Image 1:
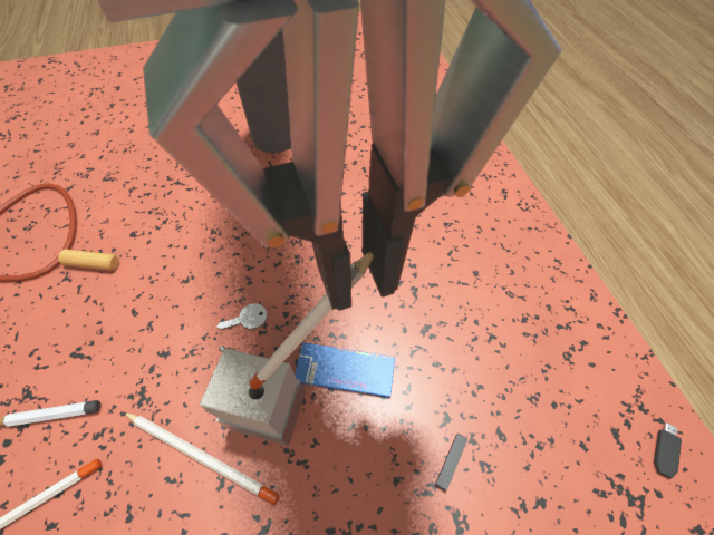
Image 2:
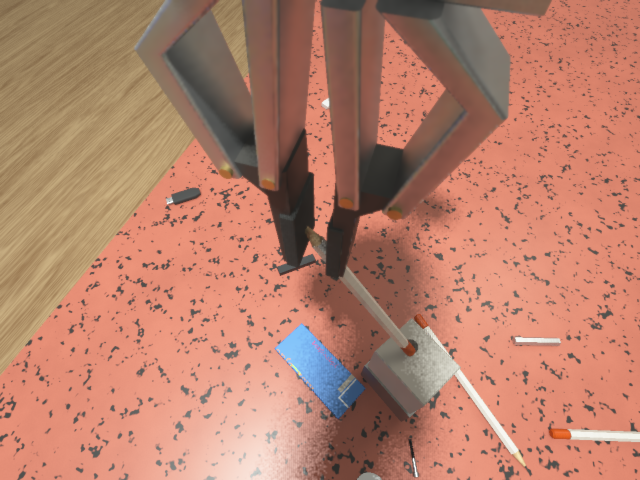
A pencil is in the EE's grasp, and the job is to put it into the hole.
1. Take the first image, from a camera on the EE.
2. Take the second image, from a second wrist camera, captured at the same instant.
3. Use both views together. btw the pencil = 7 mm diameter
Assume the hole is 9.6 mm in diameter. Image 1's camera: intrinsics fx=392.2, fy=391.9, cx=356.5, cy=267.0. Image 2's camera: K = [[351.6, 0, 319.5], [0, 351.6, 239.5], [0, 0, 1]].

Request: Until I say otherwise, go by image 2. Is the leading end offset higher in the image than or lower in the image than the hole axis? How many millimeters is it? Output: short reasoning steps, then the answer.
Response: Leading end at [410, 351], hole at [411, 346]
Gap along the axis ≈ 1.5 mm
Pushed straight in, it lands at [410, 352]
Its miss has a component of 6.3 px toward the bottom of the picture
Scale that way ≈ 1.51 px/mm
Offset = 6.3 / 1.51 = 4.2 mm
=> lower, 4.2 mm
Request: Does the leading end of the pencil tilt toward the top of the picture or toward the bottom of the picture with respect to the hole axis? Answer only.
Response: down
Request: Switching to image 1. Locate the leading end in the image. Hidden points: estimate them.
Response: [254, 384]
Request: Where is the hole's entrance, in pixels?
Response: [256, 391]
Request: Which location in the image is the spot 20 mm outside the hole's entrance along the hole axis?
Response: [248, 382]
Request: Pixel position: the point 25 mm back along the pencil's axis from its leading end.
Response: [269, 367]
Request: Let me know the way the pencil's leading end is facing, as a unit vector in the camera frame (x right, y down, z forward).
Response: [-0.52, 0.58, 0.63]
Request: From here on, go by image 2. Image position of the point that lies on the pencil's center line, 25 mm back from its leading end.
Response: [396, 335]
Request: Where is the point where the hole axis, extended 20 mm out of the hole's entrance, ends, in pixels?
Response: [418, 337]
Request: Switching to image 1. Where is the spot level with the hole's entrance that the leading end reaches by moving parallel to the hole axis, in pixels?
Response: [254, 385]
